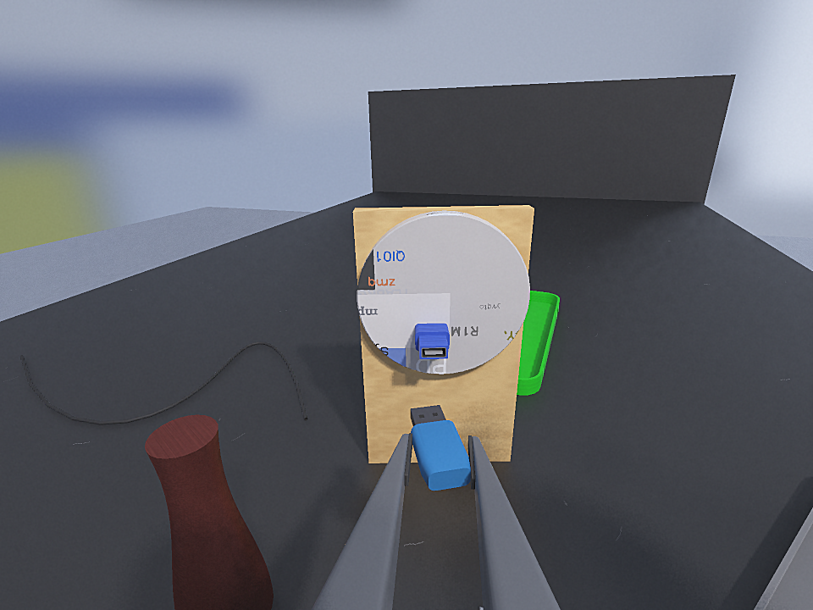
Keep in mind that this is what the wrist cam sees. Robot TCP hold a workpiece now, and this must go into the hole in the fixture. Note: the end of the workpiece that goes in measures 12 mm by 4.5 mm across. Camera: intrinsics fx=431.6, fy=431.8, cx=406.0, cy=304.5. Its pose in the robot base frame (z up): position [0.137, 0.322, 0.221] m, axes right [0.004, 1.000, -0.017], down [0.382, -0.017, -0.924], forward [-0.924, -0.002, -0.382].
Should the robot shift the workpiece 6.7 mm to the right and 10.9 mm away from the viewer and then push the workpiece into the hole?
Not yet. Tilt the workpiece's rear end 10.2° to the left and 2.2° toward the viewer, pivoting on its tip. Then make that move, and slide it straight in.
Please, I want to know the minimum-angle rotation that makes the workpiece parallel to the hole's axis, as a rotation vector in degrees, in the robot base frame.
[0, -1, -10]
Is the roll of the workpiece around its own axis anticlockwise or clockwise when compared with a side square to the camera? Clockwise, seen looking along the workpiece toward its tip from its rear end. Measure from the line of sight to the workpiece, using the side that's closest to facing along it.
clockwise
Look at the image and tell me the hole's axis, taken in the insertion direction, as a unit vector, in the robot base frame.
[-1.00, 0.00, 0.00]
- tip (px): (425, 411)
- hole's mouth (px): (433, 352)
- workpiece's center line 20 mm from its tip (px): (437, 445)
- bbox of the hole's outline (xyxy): [422, 348, 445, 356]
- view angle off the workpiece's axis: 39.3°
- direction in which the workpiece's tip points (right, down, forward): [-0.18, -0.39, 0.90]
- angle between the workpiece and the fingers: 15.4°
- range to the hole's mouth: 23.7 cm
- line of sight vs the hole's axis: 29.0°
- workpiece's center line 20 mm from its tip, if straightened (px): (427, 445)
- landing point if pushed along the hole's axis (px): (419, 335)
